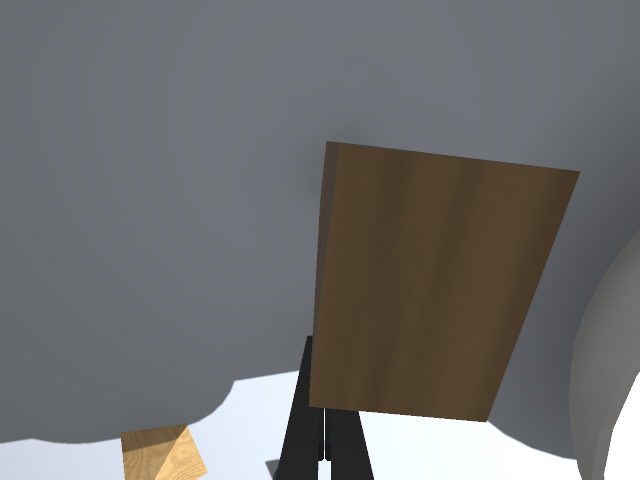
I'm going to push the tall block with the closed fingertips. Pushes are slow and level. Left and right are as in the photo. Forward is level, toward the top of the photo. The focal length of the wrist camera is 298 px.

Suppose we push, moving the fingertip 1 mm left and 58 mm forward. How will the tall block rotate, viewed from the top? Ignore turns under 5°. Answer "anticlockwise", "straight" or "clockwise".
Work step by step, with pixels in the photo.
The push goes from (324, 343) to (323, 197).
In the photo, it goes mostly up.
The center of mass is at (358, 197). Projected to the push's height, it's at (345, 176).
The push's line passes left of the center of mass.
Pushing up, left of the center of mass, turns it clockwise.
Answer: clockwise

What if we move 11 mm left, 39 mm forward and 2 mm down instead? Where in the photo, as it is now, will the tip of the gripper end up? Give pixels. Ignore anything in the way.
(293, 250)
